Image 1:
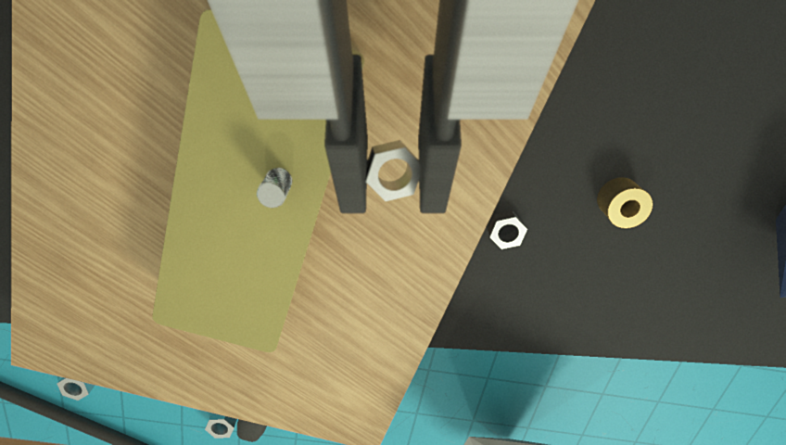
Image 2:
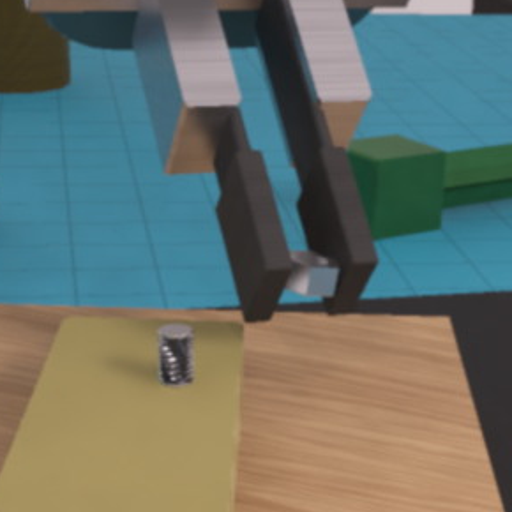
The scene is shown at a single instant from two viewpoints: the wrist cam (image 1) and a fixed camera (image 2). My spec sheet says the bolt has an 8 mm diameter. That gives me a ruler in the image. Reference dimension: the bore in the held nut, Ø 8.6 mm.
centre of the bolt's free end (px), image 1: [270, 195]
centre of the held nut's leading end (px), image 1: [390, 165]
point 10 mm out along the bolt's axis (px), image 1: [262, 211]
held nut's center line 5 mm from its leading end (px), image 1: [393, 172]
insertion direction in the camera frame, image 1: [0.00, -0.45, 0.89]
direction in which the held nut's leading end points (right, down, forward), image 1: [-0.16, -0.44, 0.88]
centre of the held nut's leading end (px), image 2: [305, 287]
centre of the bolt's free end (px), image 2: [175, 329]
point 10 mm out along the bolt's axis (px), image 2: [175, 285]
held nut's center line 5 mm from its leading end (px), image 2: [309, 266]
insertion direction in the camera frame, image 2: [-0.05, 0.91, 0.41]
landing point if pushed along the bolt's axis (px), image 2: [304, 302]
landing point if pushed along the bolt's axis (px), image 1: [390, 161]

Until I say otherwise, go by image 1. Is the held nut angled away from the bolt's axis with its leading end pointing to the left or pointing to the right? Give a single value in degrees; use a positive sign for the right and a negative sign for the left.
-9

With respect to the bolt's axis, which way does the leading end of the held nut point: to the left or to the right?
left

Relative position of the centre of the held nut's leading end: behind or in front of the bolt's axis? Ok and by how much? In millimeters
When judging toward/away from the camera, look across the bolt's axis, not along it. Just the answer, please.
in front, 21 mm

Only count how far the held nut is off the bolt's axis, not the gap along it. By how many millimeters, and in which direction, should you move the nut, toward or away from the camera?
21 mm away from the camera
